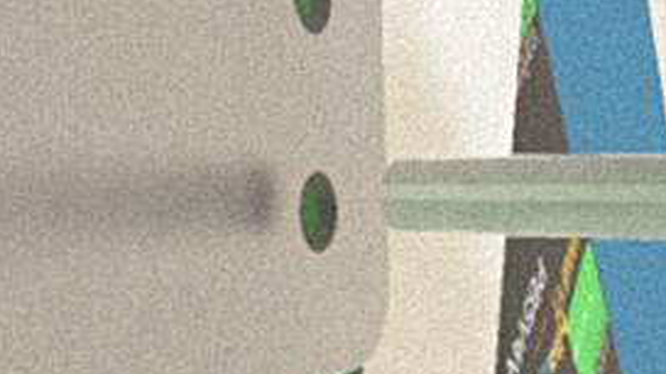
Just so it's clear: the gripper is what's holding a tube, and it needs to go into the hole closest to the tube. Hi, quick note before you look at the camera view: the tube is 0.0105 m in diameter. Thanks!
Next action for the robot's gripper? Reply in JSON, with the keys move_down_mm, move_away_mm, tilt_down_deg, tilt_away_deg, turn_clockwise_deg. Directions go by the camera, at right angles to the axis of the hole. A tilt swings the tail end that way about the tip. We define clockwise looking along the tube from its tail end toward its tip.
{"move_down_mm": 2.2, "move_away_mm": -4.3, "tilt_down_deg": -1, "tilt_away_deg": 12, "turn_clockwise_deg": 0}
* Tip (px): [403, 195]
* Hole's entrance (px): [319, 212]
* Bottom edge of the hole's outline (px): [319, 252]
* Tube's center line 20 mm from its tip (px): [529, 195]
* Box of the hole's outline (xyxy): [299, 171, 337, 252]
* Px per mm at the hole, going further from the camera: 3.4
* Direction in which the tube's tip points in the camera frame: [-0.87, -0.02, 0.50]
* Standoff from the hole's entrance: 10.8 mm
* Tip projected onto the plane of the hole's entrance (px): [332, 196]
